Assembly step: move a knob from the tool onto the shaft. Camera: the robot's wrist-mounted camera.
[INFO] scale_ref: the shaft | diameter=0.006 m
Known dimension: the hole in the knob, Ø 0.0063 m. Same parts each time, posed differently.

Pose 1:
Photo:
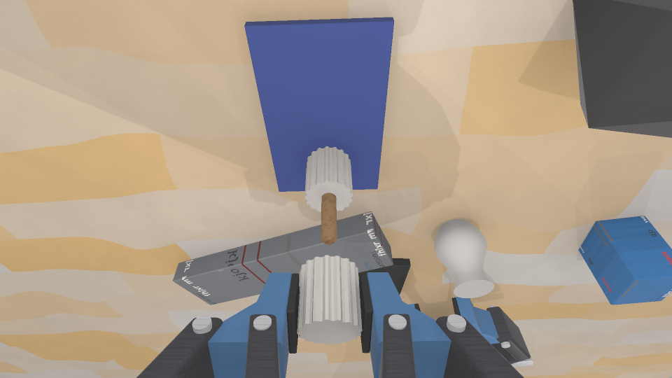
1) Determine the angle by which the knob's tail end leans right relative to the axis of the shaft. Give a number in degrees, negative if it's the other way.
0
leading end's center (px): [329, 270]
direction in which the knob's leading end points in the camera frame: [-0.01, -0.73, 0.69]

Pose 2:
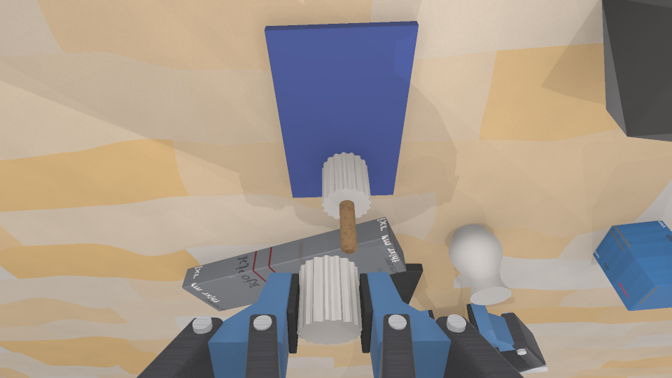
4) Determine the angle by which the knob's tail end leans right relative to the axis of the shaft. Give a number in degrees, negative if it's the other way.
1
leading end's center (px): [328, 270]
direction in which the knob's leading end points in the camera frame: [-0.03, -0.73, 0.69]

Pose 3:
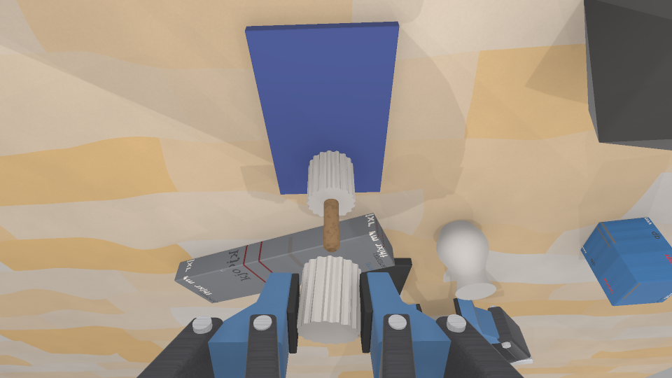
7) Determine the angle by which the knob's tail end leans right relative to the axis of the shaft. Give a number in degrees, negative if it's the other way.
-4
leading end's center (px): [332, 270]
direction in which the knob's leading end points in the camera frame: [0.06, -0.74, 0.67]

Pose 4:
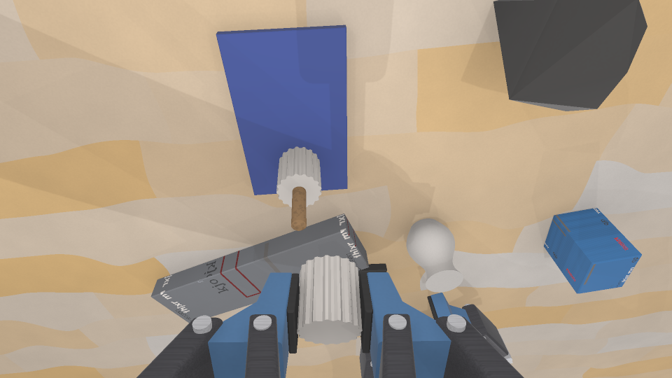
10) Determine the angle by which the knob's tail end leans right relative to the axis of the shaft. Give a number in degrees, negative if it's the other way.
-3
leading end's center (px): [329, 270]
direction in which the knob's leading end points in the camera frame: [-0.01, -0.73, 0.69]

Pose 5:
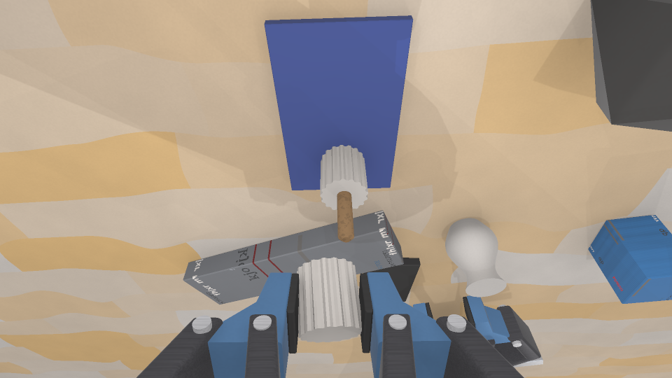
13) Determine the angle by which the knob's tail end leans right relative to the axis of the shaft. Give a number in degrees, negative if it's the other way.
4
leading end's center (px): [326, 269]
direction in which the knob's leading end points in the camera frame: [-0.09, -0.81, 0.58]

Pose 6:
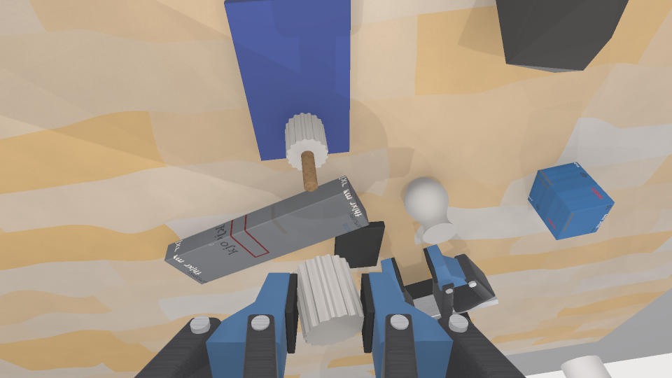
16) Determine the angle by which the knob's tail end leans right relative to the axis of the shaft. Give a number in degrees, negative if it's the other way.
7
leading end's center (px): [320, 271]
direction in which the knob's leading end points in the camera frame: [-0.25, -0.68, 0.69]

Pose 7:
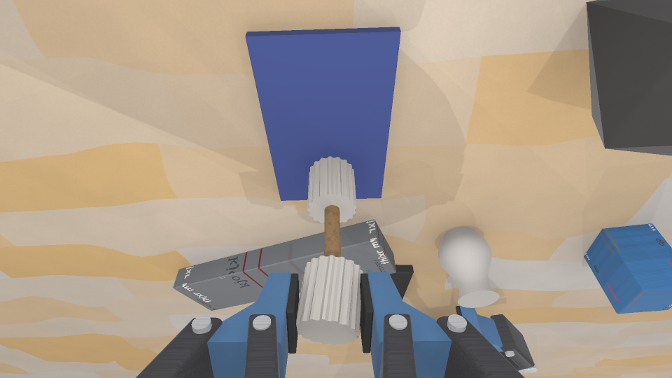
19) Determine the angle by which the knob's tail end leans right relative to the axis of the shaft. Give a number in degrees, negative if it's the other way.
-7
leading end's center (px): [334, 270]
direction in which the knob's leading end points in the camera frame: [0.11, -0.73, 0.68]

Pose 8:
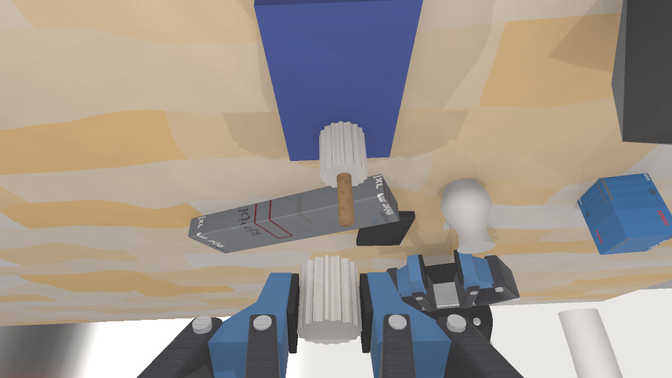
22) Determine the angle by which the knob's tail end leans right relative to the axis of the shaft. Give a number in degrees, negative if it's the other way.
-1
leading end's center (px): [329, 270]
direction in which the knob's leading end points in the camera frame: [-0.01, -0.73, 0.69]
